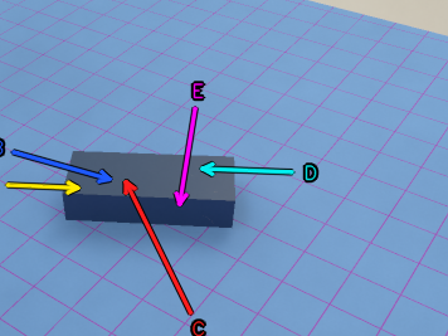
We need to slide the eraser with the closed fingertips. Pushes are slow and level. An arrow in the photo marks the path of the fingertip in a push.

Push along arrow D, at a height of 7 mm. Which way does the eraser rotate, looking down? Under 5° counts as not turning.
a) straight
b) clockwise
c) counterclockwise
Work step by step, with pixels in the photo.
The push goes from [292, 172] to [202, 168].
In the photo, it goes mostly left.
The center of mass is at [149, 188].
The push's line passes above the center of mass.
Pushing left, above the center of mass, turns it counterclockwise.
Answer: c
